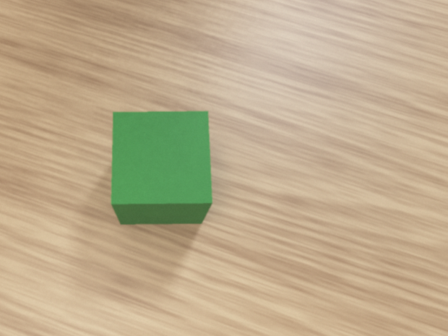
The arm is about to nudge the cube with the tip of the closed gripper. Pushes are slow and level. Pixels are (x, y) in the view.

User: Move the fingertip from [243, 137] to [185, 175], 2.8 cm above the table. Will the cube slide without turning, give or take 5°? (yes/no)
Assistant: no
